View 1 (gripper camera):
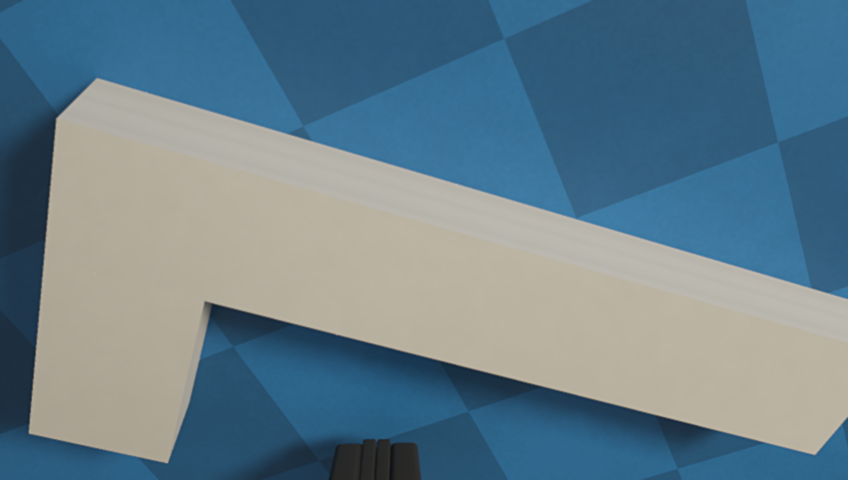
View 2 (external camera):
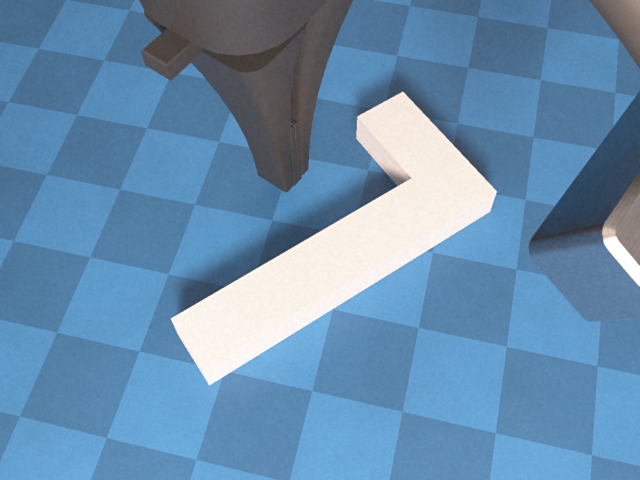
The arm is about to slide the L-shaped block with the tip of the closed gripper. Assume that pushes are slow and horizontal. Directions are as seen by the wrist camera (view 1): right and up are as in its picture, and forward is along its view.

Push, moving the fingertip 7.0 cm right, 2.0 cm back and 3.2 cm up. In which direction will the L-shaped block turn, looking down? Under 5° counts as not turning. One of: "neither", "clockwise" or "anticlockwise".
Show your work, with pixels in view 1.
The push goes from (378, 465) to (822, 296).
In view 1, it goes mostly right.
The center of mass is at (404, 296).
The push's line passes below the center of mass.
Pushing right, below the center of mass, turns it counterclockwise.
Answer: anticlockwise
